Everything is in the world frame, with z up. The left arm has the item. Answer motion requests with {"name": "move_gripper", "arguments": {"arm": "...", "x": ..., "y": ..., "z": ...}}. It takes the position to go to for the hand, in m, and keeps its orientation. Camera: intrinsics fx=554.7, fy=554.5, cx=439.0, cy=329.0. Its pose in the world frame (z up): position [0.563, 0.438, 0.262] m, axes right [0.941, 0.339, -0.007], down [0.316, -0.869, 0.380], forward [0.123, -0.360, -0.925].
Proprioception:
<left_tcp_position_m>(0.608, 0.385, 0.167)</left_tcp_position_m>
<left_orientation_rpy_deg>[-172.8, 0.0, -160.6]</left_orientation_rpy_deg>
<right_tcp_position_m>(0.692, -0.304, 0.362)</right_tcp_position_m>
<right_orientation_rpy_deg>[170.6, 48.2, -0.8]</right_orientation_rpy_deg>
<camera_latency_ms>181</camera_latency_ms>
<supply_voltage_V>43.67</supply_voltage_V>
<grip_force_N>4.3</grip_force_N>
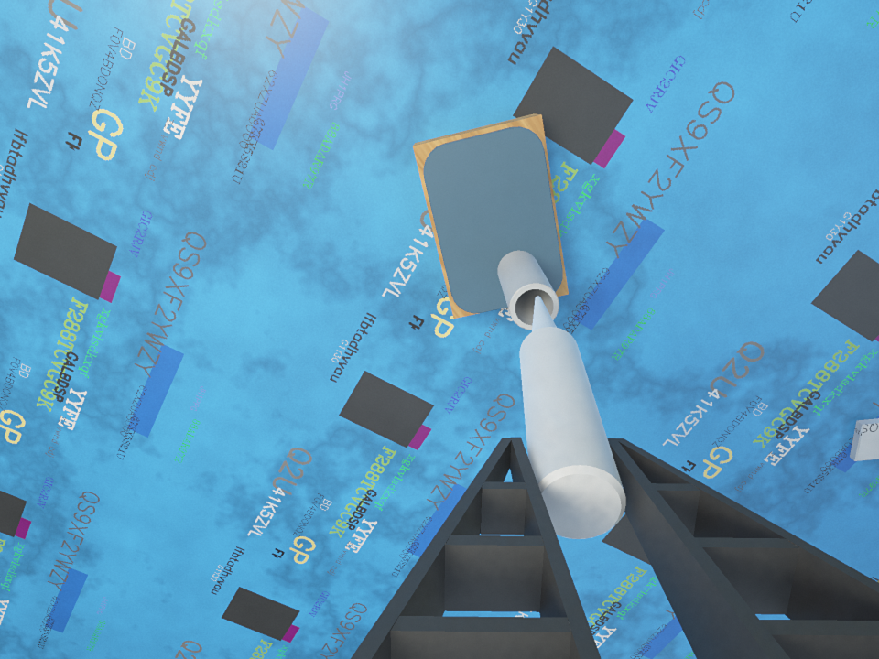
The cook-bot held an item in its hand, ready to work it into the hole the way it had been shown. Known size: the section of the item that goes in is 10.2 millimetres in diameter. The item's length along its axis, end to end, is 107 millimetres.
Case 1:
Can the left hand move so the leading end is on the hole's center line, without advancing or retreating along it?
{"name": "move_gripper", "arguments": {"arm": "left", "x": 0.610, "y": 0.380, "z": 0.167}}
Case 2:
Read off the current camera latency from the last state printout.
181 ms
